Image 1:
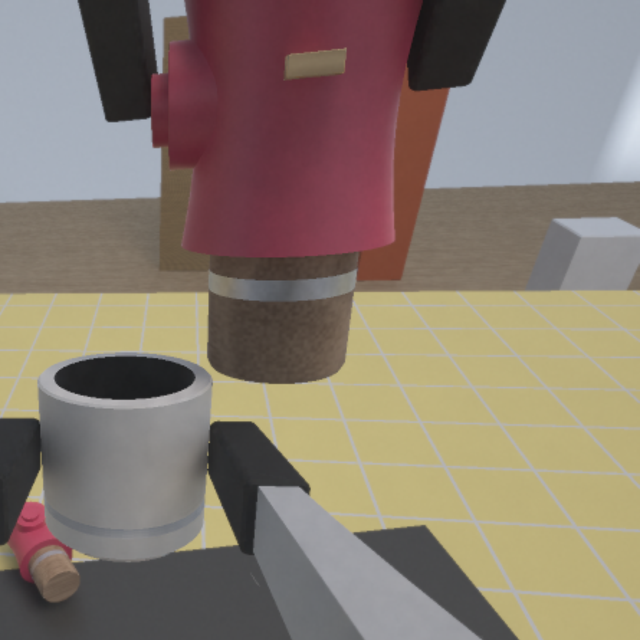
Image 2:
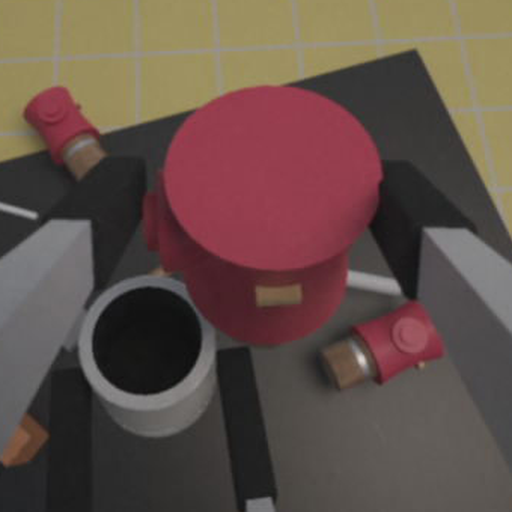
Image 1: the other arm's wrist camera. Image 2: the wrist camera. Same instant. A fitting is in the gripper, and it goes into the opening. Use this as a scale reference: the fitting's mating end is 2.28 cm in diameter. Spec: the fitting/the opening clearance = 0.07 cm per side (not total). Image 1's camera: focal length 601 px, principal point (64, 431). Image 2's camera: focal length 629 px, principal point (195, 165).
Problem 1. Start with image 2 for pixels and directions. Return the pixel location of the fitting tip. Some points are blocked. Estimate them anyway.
(261, 299)

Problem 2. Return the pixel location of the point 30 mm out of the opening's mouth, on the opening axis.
(131, 282)

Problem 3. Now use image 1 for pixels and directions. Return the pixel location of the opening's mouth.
(123, 375)

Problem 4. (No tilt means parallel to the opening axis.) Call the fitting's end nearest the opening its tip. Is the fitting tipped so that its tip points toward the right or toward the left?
Its tip points toward the right.

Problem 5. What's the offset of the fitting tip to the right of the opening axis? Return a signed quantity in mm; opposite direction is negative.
25.3

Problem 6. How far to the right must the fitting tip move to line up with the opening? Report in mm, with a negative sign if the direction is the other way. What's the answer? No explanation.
-25.3

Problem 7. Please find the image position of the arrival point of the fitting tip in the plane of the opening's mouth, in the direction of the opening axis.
(273, 365)

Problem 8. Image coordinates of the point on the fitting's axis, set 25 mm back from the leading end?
(284, 212)

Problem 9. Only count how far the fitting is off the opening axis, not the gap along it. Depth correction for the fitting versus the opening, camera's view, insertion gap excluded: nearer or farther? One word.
nearer

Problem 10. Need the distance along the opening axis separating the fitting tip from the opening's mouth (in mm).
0.6

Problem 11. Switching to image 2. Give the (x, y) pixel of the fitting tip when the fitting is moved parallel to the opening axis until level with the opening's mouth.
(261, 300)

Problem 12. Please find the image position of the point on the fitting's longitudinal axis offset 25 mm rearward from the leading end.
(265, 253)

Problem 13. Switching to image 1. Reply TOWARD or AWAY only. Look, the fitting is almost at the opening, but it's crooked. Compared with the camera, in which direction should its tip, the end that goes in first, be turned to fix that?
TOWARD

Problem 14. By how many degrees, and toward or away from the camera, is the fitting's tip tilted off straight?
2 degrees, away from the camera.

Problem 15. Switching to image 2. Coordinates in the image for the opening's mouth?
(146, 338)

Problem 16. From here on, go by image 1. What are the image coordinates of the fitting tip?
(273, 362)

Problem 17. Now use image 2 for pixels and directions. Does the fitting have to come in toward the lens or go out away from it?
in
